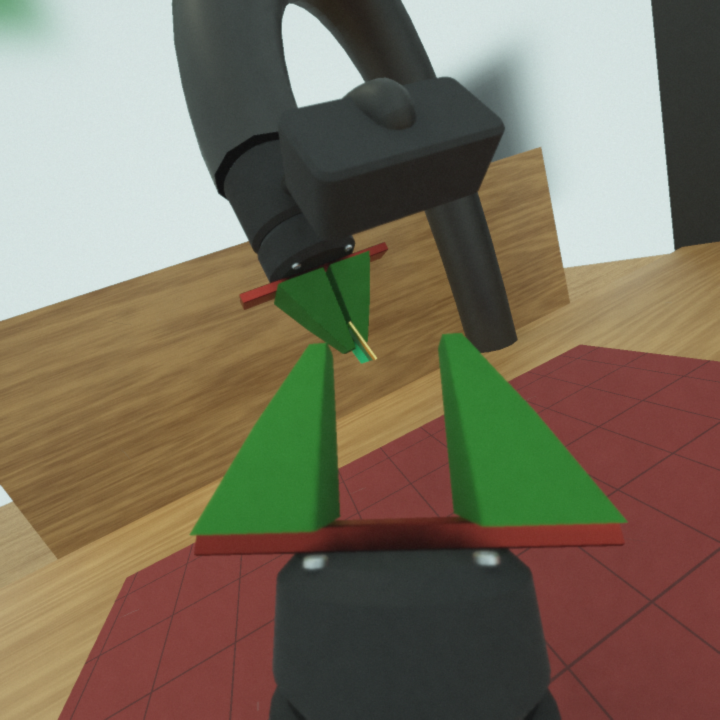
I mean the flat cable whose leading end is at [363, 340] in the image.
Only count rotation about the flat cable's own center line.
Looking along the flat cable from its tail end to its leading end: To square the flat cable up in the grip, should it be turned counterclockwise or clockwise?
Counterclockwise

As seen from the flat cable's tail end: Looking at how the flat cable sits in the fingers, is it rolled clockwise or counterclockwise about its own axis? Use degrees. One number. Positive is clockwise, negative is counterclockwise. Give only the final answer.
11

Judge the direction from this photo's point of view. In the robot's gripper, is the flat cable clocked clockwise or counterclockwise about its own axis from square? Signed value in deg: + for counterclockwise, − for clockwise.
11

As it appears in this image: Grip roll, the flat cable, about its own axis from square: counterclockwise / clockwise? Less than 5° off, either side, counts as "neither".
Counterclockwise
